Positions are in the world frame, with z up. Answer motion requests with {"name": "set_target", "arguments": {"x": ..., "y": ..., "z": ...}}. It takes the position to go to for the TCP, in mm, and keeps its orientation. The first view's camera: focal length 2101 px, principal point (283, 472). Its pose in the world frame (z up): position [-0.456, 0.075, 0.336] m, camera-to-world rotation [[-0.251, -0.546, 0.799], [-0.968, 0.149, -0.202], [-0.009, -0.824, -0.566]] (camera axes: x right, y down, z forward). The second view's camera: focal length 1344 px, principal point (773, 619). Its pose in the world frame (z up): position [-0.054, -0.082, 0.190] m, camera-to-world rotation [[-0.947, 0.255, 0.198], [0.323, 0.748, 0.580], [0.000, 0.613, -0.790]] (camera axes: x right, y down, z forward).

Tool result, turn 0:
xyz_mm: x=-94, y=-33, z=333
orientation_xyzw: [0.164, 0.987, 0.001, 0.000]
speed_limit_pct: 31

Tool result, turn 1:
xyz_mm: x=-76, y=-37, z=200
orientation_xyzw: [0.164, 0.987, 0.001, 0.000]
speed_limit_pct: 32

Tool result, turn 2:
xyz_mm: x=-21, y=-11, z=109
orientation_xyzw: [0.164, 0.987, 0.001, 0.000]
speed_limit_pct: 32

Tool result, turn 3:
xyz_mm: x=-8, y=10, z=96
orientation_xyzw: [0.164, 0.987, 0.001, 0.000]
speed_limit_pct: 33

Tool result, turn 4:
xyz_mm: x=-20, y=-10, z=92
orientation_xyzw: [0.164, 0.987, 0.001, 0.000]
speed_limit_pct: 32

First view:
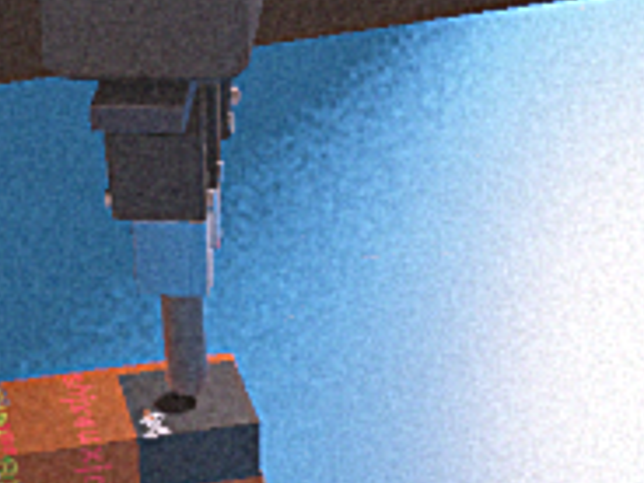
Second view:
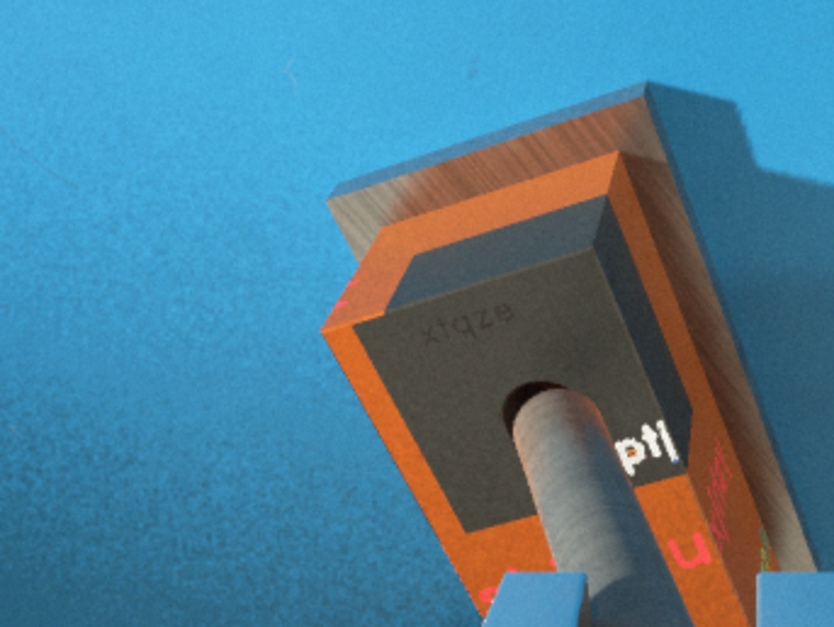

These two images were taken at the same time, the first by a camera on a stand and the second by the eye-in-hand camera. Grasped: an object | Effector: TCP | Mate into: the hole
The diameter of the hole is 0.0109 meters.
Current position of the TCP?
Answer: x=-20, y=-10, z=92
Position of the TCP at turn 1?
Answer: x=-76, y=-37, z=200
